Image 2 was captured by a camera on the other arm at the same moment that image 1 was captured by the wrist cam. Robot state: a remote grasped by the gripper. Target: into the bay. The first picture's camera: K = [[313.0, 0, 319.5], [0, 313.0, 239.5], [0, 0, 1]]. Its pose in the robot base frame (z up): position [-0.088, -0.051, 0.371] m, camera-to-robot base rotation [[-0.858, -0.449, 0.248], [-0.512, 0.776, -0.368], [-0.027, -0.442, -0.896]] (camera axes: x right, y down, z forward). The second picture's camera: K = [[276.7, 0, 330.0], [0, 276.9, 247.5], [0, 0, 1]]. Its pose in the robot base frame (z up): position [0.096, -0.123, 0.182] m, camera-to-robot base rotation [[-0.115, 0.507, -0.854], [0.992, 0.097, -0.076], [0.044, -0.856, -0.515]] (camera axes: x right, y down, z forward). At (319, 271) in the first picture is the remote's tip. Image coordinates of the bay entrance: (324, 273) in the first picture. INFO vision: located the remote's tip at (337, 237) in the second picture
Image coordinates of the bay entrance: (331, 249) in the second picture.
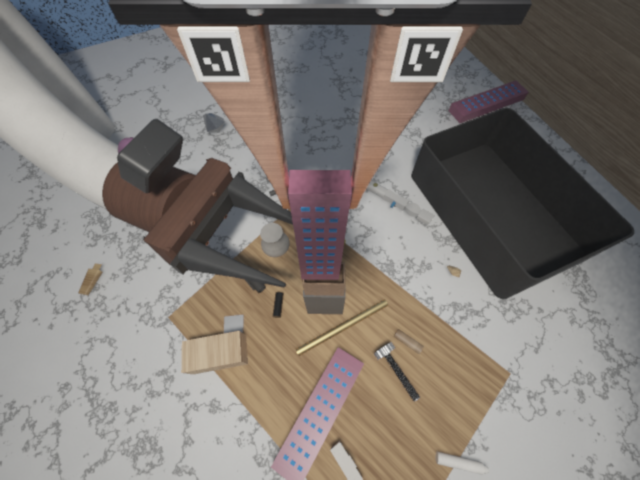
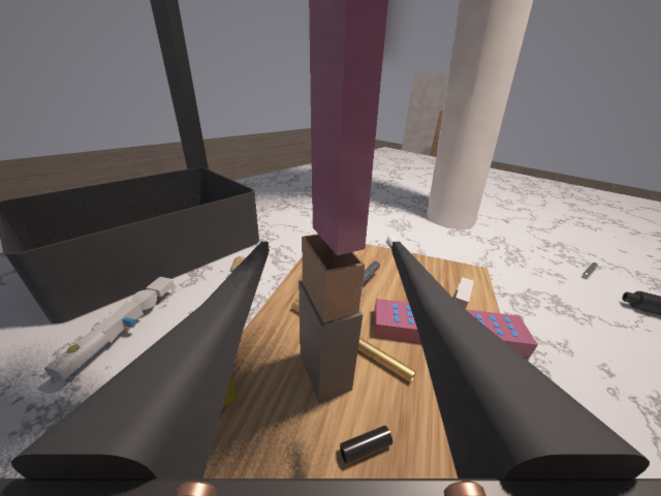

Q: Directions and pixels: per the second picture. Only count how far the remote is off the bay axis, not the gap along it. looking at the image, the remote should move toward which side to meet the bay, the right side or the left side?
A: the left side

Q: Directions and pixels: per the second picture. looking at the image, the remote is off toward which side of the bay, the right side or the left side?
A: the right side

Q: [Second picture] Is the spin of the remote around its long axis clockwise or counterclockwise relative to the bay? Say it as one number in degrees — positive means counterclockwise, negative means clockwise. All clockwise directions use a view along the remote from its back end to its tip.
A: 2

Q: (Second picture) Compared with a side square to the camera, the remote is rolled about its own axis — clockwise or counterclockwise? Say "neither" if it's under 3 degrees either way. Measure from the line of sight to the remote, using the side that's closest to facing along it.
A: Counterclockwise

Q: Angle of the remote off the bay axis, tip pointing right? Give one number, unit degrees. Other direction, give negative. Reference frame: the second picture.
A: 2

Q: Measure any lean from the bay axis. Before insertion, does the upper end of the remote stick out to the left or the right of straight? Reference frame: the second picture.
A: left

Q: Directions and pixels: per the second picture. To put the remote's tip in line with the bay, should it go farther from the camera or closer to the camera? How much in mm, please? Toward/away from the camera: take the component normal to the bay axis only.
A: Farther, 2.4 mm

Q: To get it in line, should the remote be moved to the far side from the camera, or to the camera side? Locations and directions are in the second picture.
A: To the far side from the camera, 2.4 mm.
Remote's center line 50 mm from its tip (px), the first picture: (319, 246)
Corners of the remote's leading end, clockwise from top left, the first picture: (301, 263), (338, 263), (338, 279), (301, 279)
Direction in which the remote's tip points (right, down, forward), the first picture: [0.00, 0.46, 0.89]
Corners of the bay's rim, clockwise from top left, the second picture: (304, 236), (333, 232), (361, 263), (327, 270)
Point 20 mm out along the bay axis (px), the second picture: (332, 215)
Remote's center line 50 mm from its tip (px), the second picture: (340, 137)
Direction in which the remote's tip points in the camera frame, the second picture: [-0.02, 0.87, 0.50]
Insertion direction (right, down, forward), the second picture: [-0.04, 0.86, 0.51]
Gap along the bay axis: 8.5 mm
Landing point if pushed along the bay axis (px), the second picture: (336, 251)
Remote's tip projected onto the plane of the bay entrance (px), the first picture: (320, 274)
